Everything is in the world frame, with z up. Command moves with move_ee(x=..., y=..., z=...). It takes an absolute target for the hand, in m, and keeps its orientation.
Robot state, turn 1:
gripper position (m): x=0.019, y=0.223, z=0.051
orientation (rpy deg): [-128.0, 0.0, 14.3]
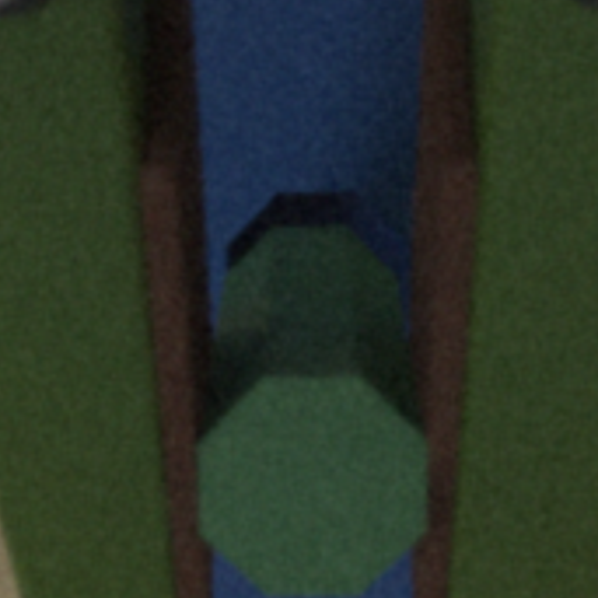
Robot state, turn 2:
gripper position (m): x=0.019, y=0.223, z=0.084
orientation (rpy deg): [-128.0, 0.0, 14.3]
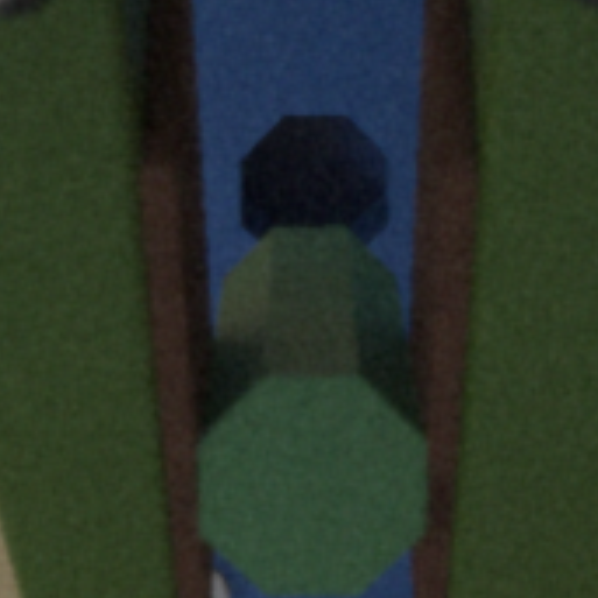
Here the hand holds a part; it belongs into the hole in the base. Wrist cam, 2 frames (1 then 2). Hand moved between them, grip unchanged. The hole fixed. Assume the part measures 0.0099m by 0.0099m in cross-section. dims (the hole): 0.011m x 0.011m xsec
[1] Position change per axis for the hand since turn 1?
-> x=0.000, y=0.000, z=0.033
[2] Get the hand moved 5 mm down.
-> move_ee(x=0.019, y=0.223, z=0.079)
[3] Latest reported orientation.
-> [-128.0, 0.0, 14.3]
